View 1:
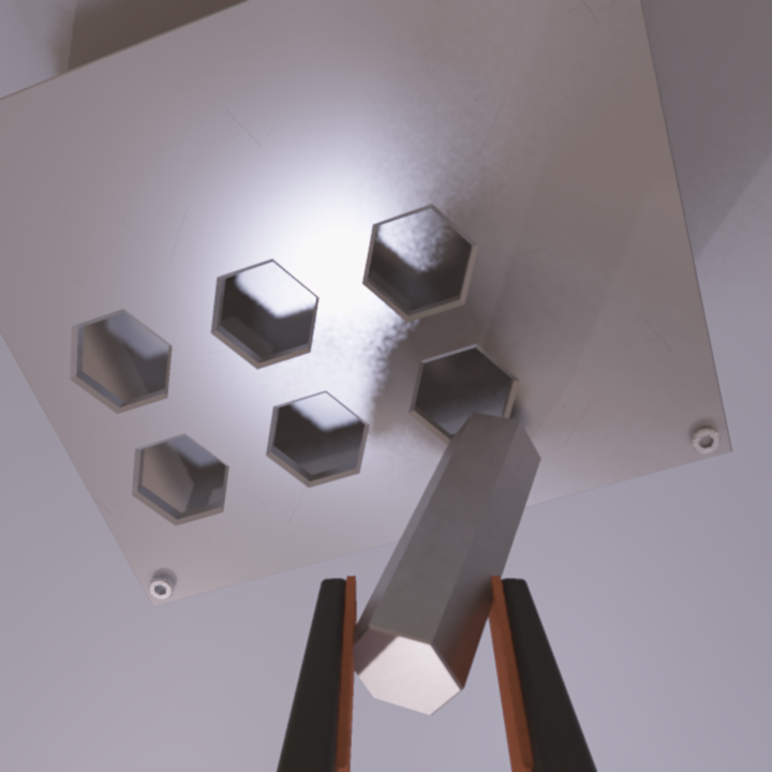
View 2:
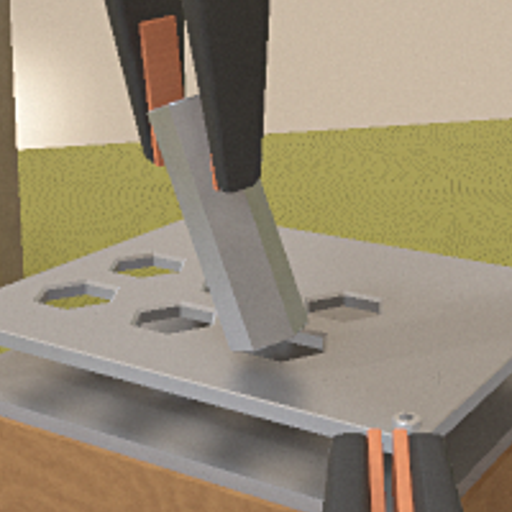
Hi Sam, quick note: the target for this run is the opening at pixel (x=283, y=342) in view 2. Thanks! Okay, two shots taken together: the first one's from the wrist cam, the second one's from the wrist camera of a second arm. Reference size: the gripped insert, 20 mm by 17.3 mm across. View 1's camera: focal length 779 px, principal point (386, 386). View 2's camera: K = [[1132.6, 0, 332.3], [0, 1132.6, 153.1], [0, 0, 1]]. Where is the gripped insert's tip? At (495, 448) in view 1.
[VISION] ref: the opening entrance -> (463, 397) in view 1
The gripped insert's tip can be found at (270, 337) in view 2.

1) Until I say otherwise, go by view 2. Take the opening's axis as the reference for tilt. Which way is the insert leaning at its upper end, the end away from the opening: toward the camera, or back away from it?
Back away from it
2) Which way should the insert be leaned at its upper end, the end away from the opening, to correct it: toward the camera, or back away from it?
Toward the camera
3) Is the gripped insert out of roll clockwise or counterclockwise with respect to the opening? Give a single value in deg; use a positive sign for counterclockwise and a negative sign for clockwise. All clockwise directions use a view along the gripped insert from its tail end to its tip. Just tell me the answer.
-19
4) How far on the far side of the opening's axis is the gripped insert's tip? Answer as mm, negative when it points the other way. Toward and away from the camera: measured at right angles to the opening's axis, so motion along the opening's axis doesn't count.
-11.2
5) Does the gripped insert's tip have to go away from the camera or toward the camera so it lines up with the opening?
Away
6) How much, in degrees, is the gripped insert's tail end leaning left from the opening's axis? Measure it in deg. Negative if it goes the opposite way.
19
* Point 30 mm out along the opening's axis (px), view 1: (471, 463)
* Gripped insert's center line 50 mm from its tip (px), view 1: (421, 622)
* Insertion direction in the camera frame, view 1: [0.04, -0.39, 0.92]
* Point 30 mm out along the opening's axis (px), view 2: (283, 226)
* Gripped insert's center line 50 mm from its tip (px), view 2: (202, 140)
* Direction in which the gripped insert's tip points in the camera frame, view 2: [0.32, 0.94, 0.08]
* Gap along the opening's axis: 5.7 mm
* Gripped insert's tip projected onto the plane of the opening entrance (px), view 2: (270, 359)
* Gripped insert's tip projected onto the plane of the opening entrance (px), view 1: (493, 436)
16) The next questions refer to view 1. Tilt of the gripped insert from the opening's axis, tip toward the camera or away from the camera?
Toward
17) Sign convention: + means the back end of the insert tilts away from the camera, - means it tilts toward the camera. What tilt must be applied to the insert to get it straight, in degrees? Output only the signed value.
-6
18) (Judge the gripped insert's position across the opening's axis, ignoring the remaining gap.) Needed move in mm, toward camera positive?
10.5 mm
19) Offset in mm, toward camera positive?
-10.5 mm
